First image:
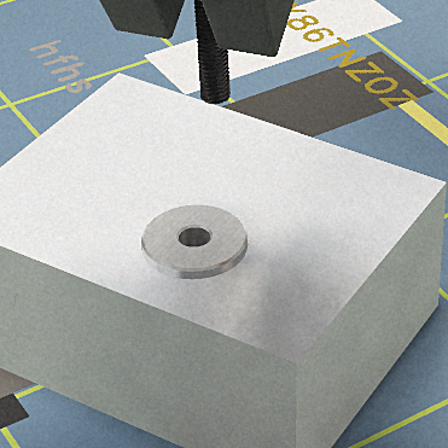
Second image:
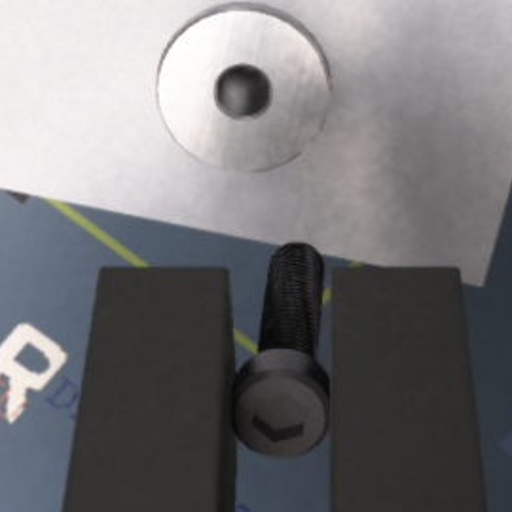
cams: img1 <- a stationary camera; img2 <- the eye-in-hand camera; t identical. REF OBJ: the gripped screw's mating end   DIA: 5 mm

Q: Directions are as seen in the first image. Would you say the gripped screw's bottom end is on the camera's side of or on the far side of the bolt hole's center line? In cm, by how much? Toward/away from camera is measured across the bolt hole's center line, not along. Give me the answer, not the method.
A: Camera's side, 0.68 cm
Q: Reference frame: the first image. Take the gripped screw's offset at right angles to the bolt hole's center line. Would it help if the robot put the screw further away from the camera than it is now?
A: Yes
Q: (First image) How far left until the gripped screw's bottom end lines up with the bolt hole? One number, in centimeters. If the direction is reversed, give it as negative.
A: +0.40
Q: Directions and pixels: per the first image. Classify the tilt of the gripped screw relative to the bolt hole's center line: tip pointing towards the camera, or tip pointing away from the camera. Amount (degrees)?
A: 0°
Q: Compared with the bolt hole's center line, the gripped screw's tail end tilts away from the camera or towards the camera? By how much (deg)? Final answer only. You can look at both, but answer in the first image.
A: 0°
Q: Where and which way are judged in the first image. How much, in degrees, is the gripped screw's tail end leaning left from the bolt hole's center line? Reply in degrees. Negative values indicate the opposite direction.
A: +2
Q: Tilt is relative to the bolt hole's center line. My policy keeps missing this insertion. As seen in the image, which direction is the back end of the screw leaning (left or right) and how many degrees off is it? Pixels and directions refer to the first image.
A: Left, 2 degrees
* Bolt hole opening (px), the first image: [194, 235]
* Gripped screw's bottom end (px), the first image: [215, 96]
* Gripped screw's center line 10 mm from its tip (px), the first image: [212, 44]
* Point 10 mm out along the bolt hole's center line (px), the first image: [193, 189]
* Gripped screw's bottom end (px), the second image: [297, 265]
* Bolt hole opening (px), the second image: [243, 92]
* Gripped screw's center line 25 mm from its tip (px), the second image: [281, 405]
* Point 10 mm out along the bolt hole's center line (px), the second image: [238, 124]
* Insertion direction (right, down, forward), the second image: [0.00, -0.36, 0.93]
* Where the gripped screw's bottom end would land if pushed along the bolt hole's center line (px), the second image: [301, 136]
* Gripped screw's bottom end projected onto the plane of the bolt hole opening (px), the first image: [218, 259]
